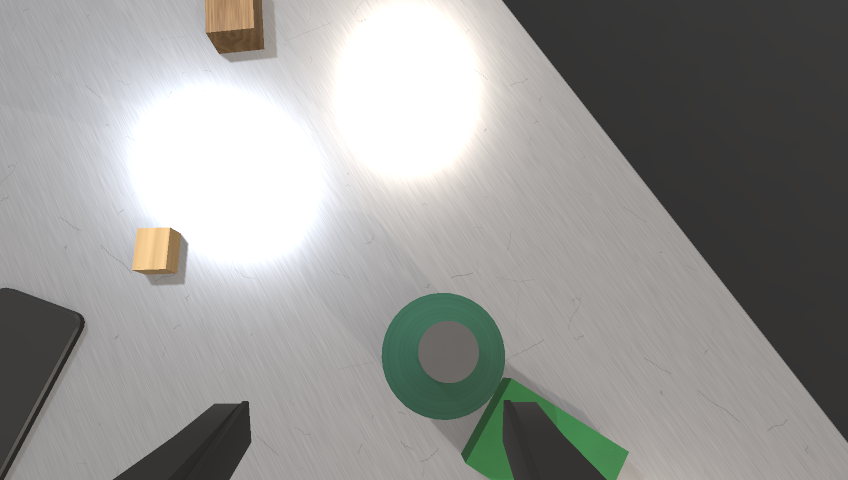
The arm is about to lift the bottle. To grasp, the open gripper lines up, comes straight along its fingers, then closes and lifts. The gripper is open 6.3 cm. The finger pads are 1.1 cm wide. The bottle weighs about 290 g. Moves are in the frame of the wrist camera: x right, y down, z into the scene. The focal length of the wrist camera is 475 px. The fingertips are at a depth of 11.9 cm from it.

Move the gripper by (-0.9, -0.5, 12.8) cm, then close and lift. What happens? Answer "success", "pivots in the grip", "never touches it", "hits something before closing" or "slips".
hits something before closing

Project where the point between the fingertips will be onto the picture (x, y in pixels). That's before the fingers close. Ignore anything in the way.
(385, 317)
